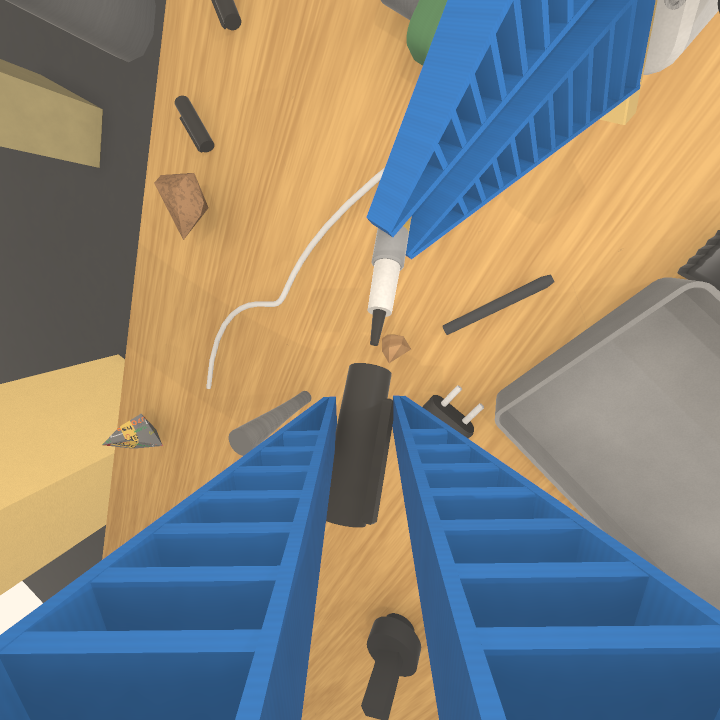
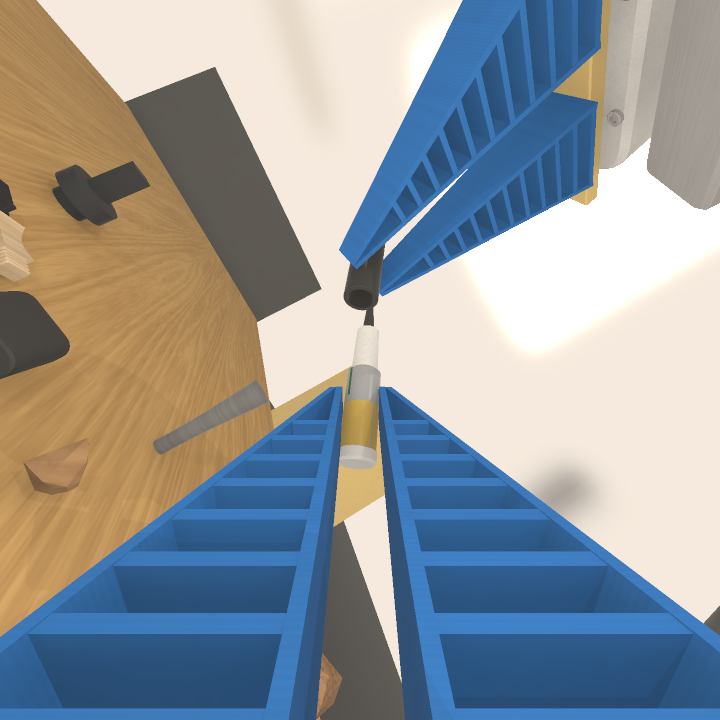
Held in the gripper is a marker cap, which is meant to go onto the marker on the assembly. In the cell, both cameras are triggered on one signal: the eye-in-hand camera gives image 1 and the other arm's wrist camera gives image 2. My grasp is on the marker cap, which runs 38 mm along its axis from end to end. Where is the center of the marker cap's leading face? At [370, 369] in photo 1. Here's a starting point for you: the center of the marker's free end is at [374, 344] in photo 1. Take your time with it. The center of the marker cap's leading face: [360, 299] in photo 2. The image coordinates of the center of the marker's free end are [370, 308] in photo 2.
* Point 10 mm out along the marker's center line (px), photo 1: [367, 381]
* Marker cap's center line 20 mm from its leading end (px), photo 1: [356, 443]
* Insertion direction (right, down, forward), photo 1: [0.17, -0.95, 0.25]
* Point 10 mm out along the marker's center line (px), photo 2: [372, 286]
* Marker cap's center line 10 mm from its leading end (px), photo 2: [364, 278]
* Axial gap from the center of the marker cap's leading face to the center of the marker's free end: 5.9 mm
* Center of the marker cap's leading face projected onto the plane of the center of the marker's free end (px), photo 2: [359, 312]
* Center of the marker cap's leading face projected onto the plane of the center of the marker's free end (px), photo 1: [373, 348]
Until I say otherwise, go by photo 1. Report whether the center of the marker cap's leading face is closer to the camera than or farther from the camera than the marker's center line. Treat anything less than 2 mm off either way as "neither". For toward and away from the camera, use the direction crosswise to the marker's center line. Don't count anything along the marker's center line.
Farther
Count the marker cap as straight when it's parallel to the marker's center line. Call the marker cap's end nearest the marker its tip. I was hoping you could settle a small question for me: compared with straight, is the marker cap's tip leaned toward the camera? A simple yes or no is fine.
No
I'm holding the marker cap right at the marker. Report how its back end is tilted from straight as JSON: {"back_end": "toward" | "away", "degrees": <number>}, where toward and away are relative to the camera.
{"back_end": "toward", "degrees": 2}
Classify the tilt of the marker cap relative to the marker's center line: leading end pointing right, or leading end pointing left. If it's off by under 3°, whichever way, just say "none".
none
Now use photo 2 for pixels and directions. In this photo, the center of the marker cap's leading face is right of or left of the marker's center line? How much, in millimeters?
3.4 mm left
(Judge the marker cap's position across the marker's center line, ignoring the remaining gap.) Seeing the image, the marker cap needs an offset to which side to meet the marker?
The right
